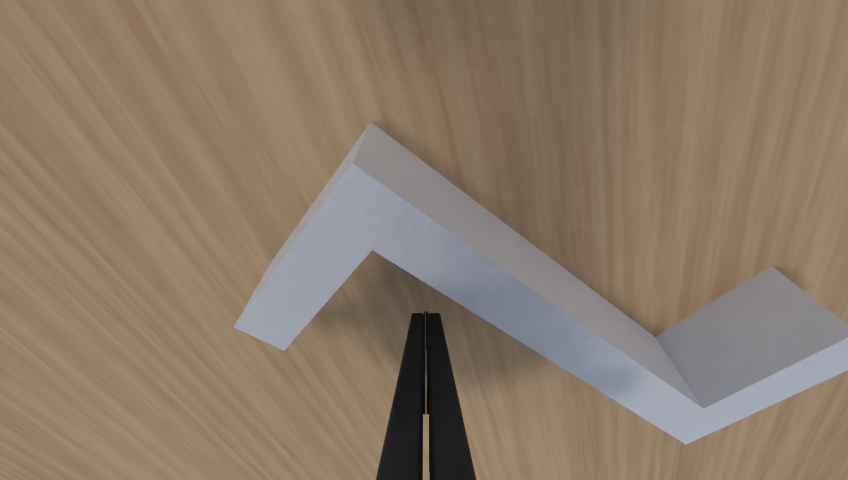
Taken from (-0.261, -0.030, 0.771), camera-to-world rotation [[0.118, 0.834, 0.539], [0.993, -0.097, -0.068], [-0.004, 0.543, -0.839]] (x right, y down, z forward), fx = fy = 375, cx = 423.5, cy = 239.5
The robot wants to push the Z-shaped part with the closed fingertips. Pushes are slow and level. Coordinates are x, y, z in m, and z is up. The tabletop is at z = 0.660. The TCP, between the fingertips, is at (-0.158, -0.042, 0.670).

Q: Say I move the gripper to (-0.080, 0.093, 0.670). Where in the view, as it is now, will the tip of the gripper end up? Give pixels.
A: (734, 420)

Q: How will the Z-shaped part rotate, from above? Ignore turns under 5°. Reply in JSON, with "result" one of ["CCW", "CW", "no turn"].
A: {"result": "no turn"}
